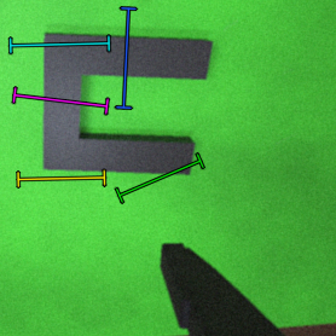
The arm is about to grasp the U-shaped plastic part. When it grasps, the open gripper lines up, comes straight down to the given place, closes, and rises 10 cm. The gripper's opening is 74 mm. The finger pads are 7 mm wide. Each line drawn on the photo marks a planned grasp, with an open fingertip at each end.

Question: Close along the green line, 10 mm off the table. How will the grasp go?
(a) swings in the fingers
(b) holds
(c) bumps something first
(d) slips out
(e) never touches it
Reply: d
